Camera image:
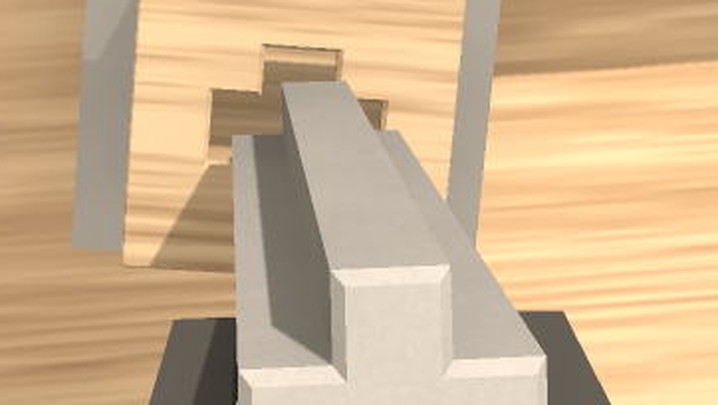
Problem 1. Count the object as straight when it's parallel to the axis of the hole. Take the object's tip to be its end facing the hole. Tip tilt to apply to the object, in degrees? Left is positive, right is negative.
-2.4°
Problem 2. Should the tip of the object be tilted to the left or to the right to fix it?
The tip should be tilted to the right.
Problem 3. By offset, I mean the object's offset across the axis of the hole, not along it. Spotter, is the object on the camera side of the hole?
No
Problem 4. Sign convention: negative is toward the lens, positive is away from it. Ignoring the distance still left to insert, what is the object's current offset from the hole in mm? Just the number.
3
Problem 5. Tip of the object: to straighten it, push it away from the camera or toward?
Toward
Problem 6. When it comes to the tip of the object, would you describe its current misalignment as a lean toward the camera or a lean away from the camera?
Away
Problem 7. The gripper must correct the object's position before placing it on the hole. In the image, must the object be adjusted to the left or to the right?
To the left
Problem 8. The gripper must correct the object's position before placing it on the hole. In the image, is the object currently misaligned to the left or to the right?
To the right
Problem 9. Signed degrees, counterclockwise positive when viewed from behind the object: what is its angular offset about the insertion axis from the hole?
+5.6
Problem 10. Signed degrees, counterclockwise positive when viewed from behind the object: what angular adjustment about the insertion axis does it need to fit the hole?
-5.6
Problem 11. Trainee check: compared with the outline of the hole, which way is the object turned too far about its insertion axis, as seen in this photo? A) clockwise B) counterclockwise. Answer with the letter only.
B
